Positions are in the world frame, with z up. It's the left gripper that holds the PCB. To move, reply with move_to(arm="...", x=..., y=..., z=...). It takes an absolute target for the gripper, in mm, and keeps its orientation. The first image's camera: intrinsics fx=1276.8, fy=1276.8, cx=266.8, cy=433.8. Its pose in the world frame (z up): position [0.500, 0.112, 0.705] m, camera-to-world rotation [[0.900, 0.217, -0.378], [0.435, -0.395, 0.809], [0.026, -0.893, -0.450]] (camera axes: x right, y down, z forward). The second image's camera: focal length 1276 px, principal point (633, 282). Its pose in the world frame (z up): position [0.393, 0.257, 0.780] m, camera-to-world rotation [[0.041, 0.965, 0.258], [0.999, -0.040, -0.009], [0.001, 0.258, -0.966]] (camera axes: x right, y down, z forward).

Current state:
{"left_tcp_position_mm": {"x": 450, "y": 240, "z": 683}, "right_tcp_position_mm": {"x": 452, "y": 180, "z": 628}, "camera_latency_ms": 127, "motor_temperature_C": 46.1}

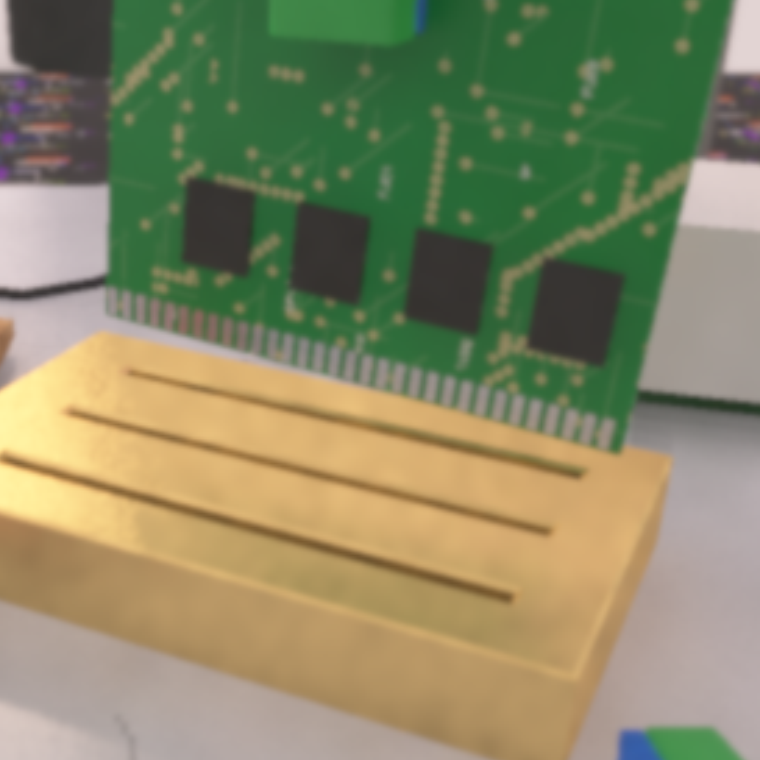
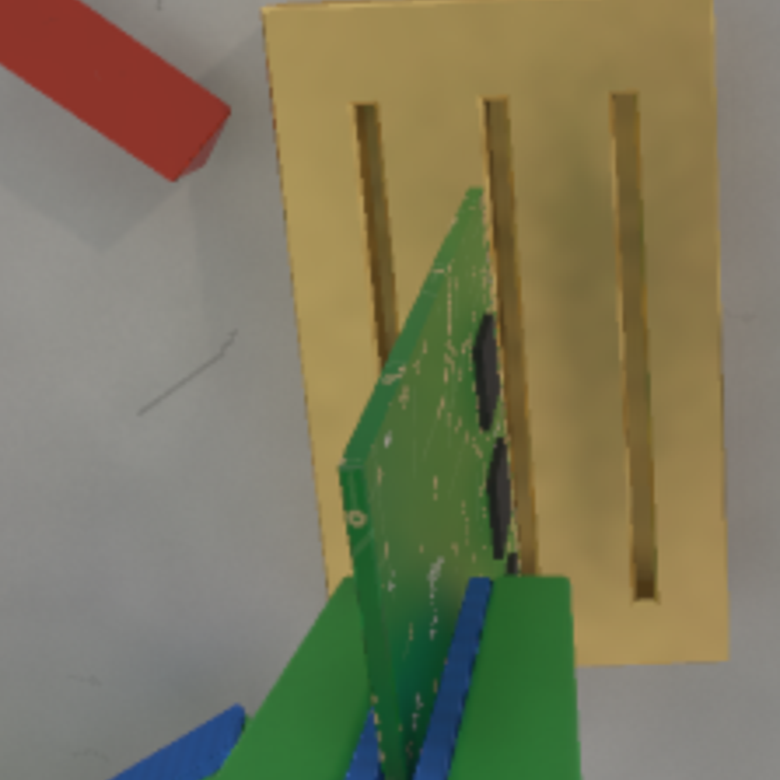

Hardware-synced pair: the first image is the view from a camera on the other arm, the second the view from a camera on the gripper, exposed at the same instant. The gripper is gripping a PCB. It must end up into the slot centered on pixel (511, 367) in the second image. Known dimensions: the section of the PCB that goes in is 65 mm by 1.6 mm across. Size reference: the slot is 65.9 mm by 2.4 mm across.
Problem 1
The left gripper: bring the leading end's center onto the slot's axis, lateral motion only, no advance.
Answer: move_to(arm="left", x=443, y=240, z=683)
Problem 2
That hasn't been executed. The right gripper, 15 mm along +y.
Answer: move_to(arm="right", x=452, y=195, z=628)
